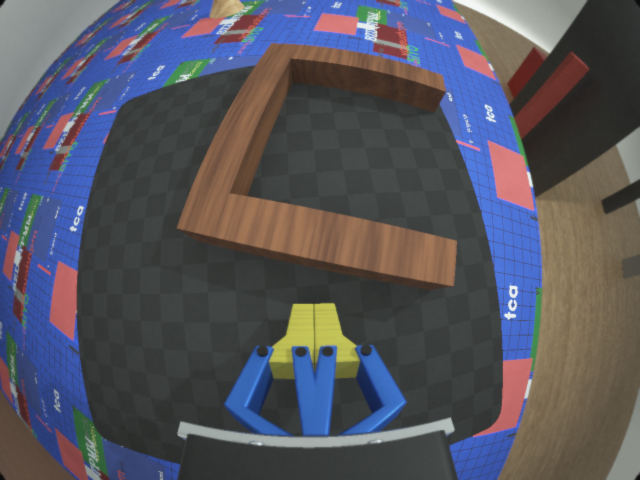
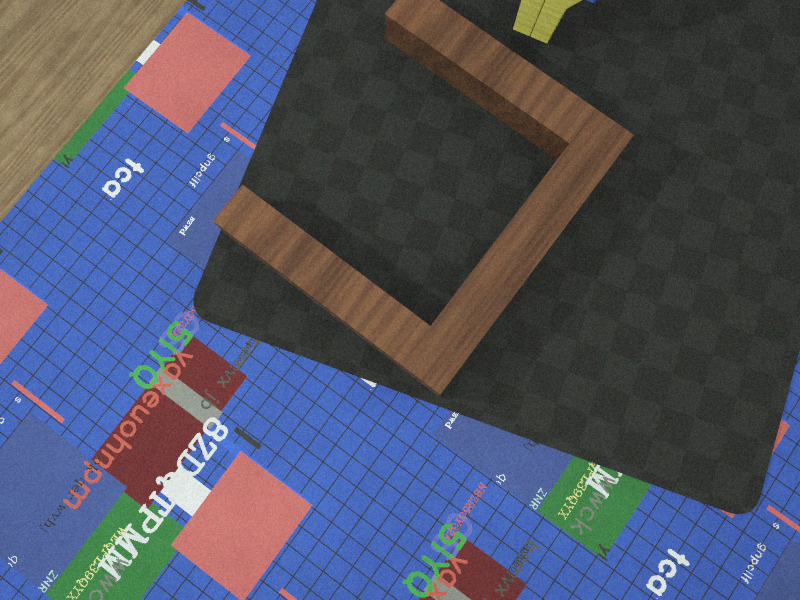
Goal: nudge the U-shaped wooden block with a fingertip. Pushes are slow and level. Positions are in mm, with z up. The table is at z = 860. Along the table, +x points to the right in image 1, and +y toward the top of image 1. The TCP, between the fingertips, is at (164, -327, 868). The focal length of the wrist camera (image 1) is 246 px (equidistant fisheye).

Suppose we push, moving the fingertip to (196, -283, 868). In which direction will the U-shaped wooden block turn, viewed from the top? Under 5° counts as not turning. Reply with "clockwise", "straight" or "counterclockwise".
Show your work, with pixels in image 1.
The push goes from (313, 313) to (373, 228).
In image 1, it goes mostly up.
The center of mass is at (312, 128).
The push's line passes right of the center of mass.
Pushing up, right of the center of mass, turns it counterclockwise.
Answer: counterclockwise

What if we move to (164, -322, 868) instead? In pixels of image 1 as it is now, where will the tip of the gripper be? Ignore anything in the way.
(313, 302)
